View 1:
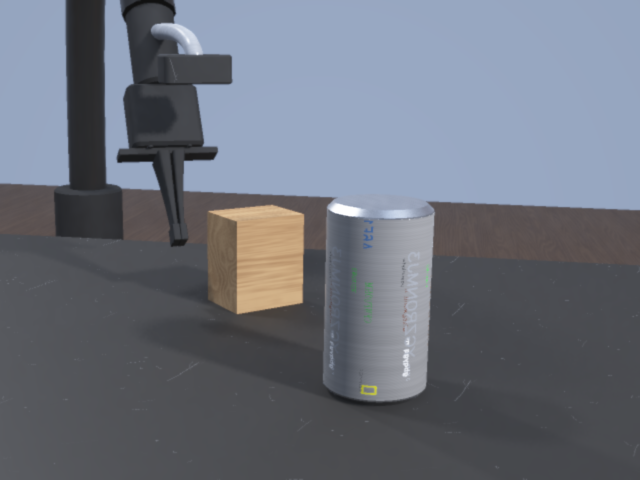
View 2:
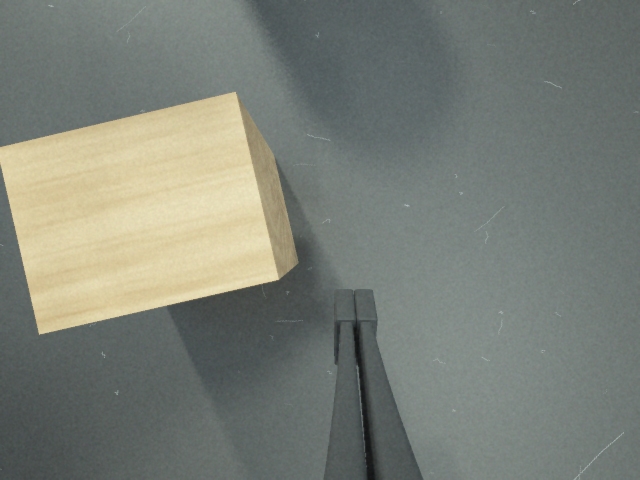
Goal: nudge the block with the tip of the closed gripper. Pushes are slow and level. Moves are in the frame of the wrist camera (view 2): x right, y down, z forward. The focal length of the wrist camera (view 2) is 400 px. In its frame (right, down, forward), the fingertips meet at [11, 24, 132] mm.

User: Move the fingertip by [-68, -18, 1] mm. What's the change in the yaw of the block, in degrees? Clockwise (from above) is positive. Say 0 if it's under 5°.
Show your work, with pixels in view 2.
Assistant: The push goes from [352, 312] to [147, 256].
In view 2, it goes mostly left.
The center of mass is at [188, 220]. Projected to the push's height, it's at [178, 219].
The push's line passes below the center of mass.
Pushing left, below the center of mass, turns it clockwise.
Answer: 12

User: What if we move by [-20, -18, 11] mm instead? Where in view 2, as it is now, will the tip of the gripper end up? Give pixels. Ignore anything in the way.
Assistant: [294, 256]

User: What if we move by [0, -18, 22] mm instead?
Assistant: [347, 255]
